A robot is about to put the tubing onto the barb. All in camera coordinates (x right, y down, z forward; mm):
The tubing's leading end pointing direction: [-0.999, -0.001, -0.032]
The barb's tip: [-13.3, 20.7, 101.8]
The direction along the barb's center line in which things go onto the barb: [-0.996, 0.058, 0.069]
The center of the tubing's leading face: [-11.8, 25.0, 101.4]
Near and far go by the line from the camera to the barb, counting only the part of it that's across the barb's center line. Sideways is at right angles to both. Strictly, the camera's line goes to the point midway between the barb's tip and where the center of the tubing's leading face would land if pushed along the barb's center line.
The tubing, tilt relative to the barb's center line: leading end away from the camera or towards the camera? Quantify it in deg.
6 deg towards
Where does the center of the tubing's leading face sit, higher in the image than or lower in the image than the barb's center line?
lower
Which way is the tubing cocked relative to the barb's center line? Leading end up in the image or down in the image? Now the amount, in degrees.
2 deg up
